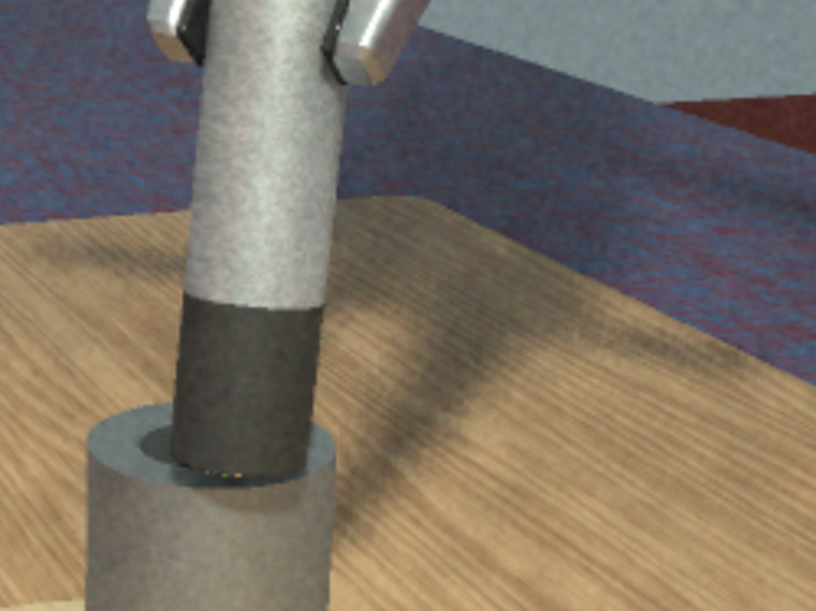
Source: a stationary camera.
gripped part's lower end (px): [237, 461]
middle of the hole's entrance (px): [210, 442]
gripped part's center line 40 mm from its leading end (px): [276, 69]
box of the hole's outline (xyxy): [139, 417, 282, 468]
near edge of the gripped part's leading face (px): [238, 478]
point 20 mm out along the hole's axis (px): [215, 265]
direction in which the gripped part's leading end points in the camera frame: [-0.08, 0.98, 0.20]
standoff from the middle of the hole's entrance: 2.5 mm
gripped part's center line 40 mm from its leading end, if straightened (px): [249, 74]
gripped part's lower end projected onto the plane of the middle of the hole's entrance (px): [236, 484]

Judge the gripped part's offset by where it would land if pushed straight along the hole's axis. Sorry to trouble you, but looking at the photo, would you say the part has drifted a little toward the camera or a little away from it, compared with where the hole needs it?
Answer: toward

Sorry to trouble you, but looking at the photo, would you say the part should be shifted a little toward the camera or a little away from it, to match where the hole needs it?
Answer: away

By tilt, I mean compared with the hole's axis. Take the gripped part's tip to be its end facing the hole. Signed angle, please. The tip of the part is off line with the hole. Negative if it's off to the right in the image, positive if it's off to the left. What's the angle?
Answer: 4°

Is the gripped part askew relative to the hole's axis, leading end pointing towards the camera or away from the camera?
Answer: towards

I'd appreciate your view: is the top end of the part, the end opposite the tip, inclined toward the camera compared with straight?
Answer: No
